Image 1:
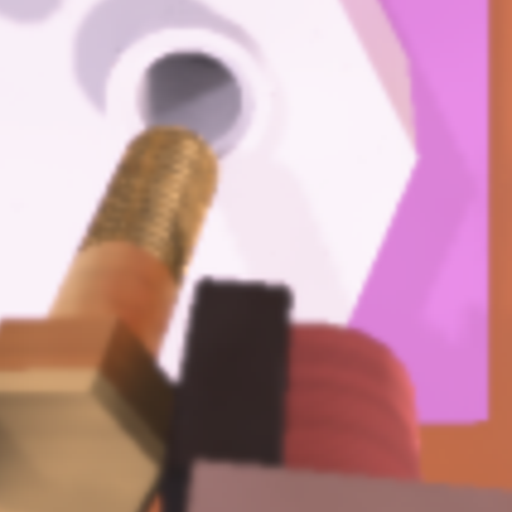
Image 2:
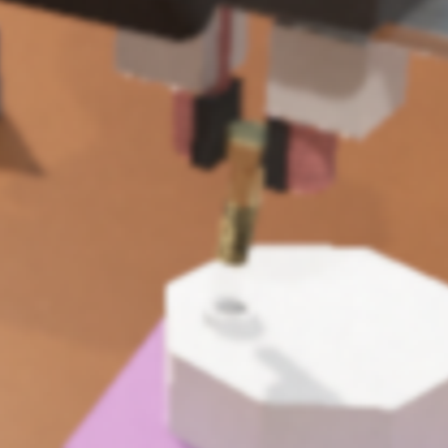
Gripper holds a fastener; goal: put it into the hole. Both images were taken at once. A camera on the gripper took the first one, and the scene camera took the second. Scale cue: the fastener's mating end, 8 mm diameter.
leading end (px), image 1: (171, 168)
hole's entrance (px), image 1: (186, 104)
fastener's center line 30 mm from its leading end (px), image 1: (76, 402)
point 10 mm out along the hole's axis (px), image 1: (174, 154)
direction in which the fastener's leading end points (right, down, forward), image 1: [0.04, -0.65, 0.76]
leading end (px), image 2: (232, 260)
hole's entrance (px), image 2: (230, 304)
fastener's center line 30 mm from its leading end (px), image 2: (250, 154)
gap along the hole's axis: 12.5 mm
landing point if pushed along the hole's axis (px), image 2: (230, 304)
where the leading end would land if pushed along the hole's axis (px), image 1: (187, 104)
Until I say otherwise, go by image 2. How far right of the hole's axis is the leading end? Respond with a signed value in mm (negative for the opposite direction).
0.0
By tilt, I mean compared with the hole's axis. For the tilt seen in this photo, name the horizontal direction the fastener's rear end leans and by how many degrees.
Right, 5.4°
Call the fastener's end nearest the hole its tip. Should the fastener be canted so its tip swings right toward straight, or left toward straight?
Right
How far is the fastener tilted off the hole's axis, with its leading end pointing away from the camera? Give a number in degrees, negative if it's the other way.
0.1
